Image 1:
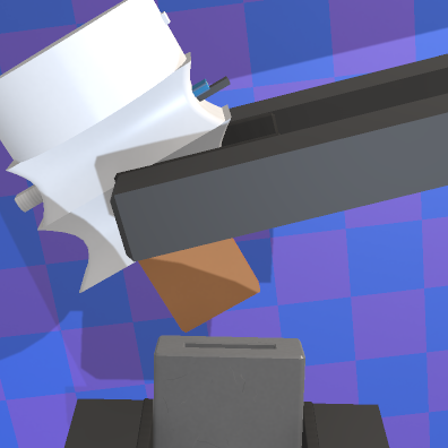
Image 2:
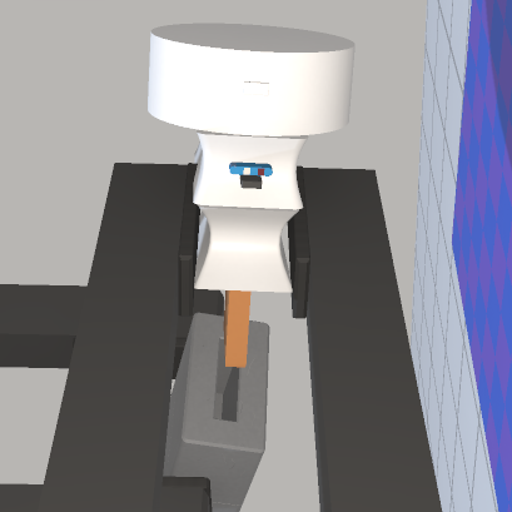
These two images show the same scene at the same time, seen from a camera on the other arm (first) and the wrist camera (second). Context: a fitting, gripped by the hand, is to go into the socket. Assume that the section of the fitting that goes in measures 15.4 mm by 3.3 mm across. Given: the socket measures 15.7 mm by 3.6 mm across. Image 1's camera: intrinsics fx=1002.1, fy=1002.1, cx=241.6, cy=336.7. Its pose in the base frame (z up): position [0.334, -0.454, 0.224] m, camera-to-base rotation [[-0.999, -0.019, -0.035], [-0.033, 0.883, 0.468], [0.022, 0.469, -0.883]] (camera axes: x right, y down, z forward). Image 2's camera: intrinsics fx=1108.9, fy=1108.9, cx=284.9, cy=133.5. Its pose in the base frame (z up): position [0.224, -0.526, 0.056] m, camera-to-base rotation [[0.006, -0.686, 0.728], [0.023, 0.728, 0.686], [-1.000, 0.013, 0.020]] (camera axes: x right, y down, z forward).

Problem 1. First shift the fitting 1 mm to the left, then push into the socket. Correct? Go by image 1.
No. That move goes the wrong way. Swing the fitting's rear end 31° to the right and 9° away from the viewer, pivoting on its tip. Move the fitting 1 mm to the right. Then guide it straight in.

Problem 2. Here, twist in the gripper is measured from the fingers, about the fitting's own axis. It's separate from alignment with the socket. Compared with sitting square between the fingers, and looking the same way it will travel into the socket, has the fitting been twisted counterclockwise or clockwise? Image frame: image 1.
counterclockwise

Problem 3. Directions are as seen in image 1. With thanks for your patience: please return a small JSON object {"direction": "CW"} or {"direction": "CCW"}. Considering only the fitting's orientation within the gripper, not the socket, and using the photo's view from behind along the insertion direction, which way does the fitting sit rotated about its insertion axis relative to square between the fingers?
{"direction": "CCW"}

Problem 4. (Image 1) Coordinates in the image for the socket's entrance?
(229, 345)

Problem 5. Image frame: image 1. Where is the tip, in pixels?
(222, 309)

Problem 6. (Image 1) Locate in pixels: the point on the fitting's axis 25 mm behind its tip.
(146, 185)

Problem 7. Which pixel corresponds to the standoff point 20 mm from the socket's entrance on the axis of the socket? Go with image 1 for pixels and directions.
(232, 231)

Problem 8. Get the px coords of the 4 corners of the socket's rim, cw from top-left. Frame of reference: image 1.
(185, 341), (274, 343), (275, 348), (184, 346)

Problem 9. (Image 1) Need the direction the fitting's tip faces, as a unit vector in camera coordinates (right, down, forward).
[0.49, 0.80, 0.34]

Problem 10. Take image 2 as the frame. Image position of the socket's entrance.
(228, 378)

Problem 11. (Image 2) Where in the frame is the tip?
(234, 348)

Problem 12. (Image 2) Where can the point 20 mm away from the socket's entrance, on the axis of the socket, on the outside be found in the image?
(253, 305)

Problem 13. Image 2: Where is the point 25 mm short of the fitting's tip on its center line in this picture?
(243, 200)

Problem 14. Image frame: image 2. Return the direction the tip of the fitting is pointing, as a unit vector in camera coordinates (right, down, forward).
[-0.07, 0.98, 0.21]

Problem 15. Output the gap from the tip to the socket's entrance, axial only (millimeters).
6

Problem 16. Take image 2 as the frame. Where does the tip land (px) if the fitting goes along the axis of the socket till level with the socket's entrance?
(226, 370)

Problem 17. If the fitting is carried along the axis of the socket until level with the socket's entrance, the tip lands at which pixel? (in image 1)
(221, 345)
